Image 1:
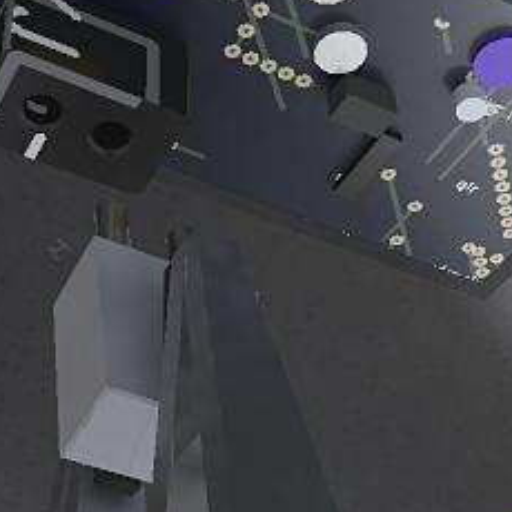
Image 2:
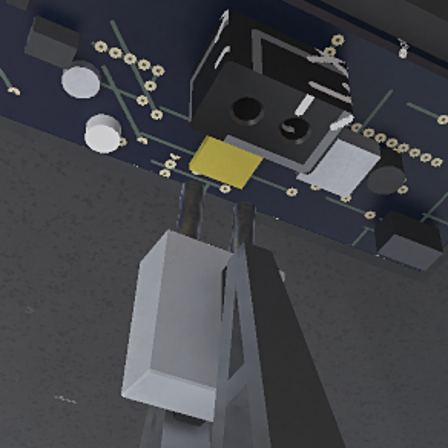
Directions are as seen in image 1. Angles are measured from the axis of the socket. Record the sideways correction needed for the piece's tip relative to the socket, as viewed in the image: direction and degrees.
Right, 4°

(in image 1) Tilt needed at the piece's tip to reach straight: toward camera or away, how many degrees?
Toward, 9°

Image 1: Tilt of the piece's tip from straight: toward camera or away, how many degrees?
Away, 9°

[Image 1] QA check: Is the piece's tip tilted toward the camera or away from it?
The tip is tilted 9° away from the camera.

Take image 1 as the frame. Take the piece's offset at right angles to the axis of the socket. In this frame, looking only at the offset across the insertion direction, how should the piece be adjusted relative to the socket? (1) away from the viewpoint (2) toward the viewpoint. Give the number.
1

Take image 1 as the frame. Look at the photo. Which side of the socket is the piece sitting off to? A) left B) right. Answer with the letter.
B

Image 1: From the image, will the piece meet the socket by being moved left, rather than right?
Yes

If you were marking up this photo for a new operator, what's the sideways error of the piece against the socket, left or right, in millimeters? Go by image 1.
Right, 8 mm
